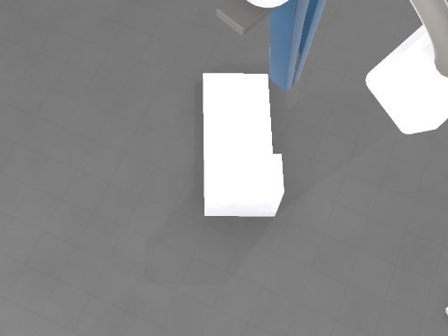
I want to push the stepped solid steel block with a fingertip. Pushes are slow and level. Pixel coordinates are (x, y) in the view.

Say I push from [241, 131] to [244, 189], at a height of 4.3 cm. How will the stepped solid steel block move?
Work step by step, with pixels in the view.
In the view, it goes mostly down.
The center of mass is at [239, 162]. Projected to the push's height, it's at [241, 150].
The push's line passes through the center of mass.
Pushing down, through the center of mass, slides it with almost no turn.
Answer: It slides along with almost no turn.
